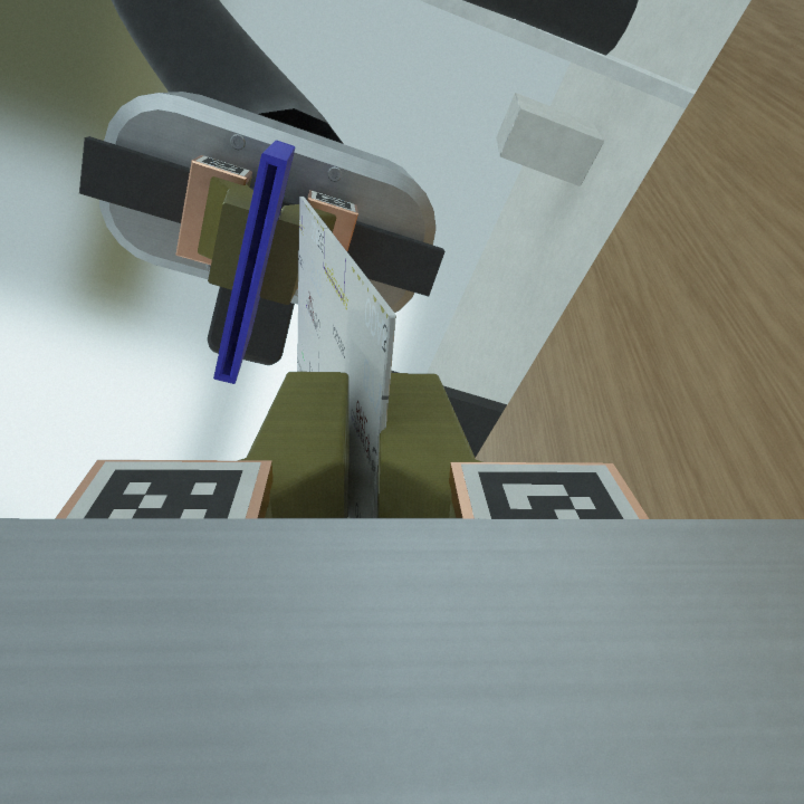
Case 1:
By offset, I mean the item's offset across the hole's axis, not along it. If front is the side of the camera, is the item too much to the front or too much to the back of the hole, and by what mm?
Too much to the back, 3 mm.

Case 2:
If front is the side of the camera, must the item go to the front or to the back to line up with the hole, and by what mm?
To the front, 3 mm.

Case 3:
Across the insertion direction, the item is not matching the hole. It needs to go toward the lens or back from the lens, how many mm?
Toward the lens, 3 mm.

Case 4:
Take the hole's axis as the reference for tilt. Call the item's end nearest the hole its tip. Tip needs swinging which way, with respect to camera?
Toward the camera.

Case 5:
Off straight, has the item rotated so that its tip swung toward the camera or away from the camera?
Away from the camera

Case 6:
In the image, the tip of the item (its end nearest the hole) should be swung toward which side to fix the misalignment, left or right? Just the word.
right

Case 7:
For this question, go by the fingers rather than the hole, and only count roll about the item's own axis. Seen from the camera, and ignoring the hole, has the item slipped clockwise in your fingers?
Yes

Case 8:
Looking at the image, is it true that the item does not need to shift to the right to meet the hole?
Yes

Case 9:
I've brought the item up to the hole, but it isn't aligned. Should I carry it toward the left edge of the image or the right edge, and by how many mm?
The left edge, 14 mm

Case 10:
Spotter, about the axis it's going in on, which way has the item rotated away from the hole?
Counterclockwise

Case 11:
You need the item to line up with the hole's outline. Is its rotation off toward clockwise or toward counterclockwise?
It's off toward counterclockwise.

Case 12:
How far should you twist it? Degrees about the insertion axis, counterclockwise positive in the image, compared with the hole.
-13
